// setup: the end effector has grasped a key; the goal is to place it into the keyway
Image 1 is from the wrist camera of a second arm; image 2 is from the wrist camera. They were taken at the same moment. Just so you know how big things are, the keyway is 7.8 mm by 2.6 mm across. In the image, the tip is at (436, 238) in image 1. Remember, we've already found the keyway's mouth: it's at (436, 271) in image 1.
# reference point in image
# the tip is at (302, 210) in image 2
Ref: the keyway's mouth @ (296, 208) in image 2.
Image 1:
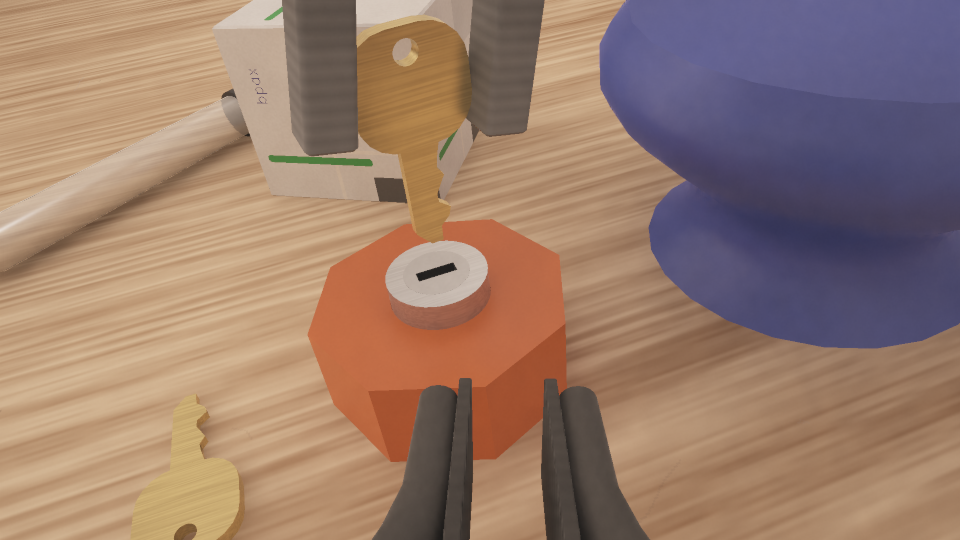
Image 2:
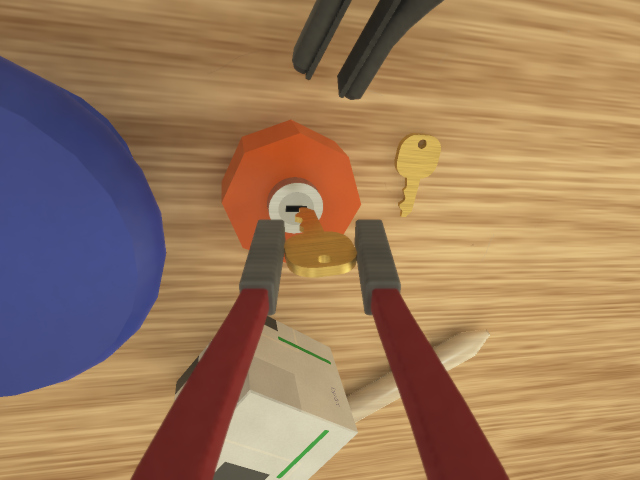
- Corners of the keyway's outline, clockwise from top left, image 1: (415, 274), (453, 262), (457, 269), (419, 281)
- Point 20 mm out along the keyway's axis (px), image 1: (420, 184)
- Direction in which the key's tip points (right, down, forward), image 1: [0.10, 0.77, 0.63]
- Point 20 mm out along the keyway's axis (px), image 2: (306, 234)
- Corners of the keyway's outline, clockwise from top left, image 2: (285, 205), (307, 205), (306, 212), (285, 212)
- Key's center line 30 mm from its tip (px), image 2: (320, 255)
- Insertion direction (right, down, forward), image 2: [-0.21, -0.47, 0.85]
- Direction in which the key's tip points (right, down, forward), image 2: [-0.21, -0.47, 0.85]
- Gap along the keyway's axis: 11.0 mm
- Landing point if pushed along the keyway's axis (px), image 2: (296, 197)
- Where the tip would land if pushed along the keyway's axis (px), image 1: (444, 285)
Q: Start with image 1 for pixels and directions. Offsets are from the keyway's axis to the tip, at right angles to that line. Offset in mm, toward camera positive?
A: 4.3 mm
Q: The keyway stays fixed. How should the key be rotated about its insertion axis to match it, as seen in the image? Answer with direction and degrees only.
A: clockwise 6 degrees
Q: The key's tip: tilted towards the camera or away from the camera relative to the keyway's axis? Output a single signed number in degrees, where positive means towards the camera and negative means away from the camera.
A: 0
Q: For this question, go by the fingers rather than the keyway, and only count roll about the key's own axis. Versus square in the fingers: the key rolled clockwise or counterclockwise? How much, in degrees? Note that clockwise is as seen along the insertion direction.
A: 0°
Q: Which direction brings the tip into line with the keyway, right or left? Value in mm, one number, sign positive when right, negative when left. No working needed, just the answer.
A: -1.0
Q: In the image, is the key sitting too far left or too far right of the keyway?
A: Right
